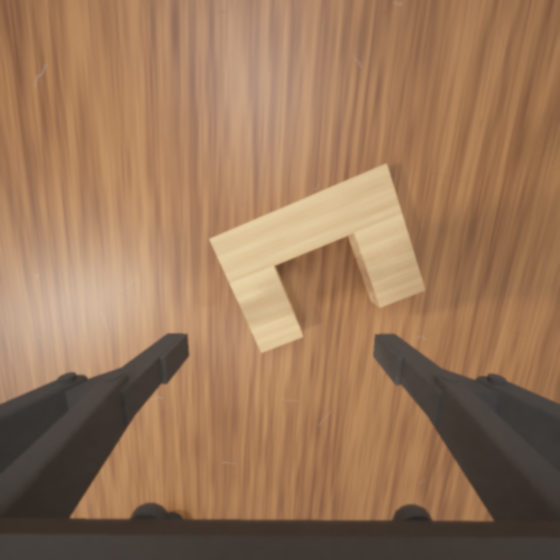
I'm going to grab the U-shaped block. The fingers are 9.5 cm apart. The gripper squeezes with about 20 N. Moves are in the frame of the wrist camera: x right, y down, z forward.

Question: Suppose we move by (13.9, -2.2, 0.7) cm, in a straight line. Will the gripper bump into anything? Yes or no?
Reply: No
